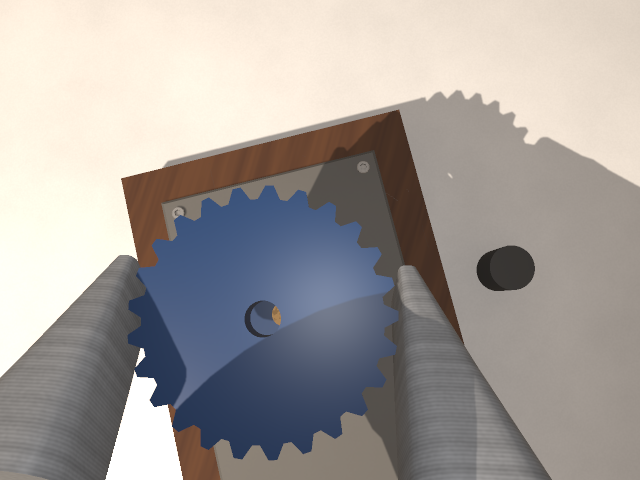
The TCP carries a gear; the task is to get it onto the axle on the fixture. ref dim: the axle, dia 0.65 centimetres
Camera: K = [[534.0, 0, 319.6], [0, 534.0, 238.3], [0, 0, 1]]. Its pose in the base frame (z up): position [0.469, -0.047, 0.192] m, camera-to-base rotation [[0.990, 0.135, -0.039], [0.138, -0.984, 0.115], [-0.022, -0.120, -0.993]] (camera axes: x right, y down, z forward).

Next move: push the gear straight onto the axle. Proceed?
Yes. It's lined up and straight, so slide it straight on.
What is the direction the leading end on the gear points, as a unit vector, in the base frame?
[-0.01, 0.00, -1.00]
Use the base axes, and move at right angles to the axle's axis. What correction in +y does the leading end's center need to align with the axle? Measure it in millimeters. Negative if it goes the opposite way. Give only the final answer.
0.0
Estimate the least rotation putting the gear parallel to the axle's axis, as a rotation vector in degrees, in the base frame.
[0, -1, 0]
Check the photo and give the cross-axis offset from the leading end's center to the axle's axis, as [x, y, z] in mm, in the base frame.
[-0.1, 0.0, 0.0]
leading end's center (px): (267,317)
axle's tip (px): (283,314)
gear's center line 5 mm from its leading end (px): (264,318)
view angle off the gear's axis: 6.5°
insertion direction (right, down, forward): [0.02, 0.12, 0.99]
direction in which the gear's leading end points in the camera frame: [0.01, 0.12, 0.99]
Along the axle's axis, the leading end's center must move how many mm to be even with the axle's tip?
Can't tell exactly when looking along the axis: about 35 to 51 mm. A side view would settle it.
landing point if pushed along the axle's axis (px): (283,314)
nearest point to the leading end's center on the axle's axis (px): (266,317)
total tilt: 0.6°
